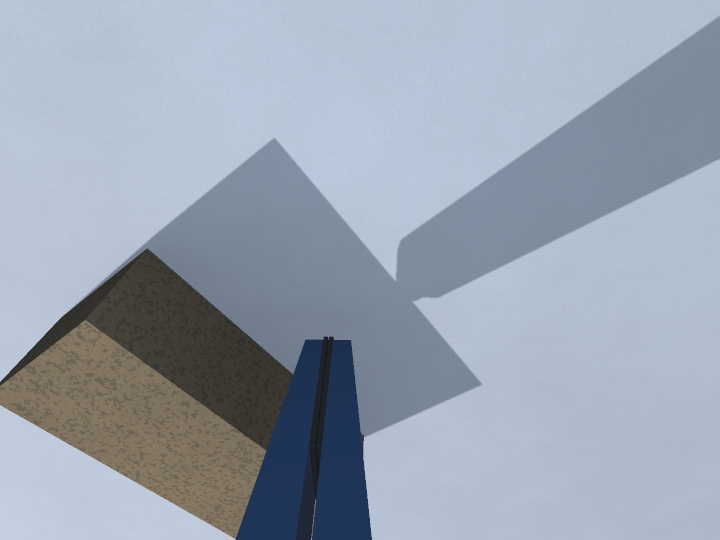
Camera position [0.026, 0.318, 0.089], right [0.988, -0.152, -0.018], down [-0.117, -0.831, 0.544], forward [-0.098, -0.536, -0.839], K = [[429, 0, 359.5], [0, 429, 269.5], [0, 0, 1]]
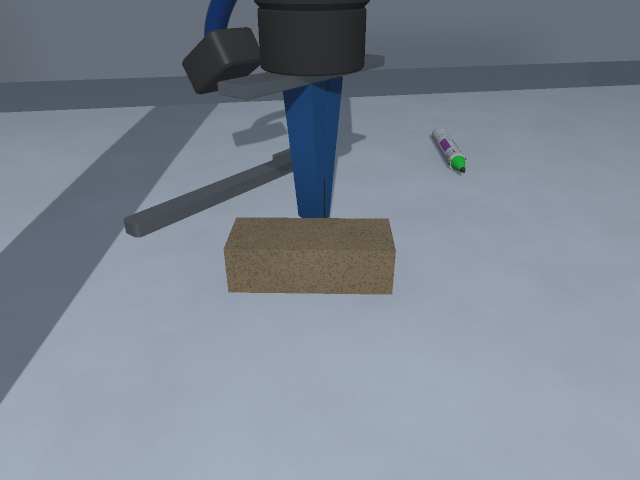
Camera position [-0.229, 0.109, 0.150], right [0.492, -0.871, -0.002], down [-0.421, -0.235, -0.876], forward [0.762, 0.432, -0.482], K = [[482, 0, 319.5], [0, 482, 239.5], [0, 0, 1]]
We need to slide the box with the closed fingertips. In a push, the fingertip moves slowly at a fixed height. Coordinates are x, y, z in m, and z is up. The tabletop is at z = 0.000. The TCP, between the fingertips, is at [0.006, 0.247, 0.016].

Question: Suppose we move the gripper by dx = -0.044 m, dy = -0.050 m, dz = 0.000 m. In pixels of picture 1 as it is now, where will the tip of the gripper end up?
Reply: [220, 492]

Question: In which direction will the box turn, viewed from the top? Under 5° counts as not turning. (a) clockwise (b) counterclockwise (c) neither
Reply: a

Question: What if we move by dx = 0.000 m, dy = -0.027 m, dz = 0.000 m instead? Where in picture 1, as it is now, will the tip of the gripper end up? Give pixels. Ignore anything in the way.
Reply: [349, 435]

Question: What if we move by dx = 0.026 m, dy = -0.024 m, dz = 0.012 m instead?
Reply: [451, 460]
